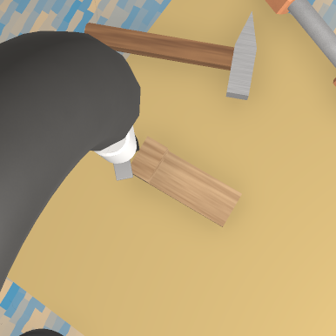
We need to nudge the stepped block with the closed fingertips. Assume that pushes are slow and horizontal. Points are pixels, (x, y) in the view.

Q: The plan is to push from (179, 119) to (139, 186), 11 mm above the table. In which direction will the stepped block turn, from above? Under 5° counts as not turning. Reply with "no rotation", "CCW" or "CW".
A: CCW
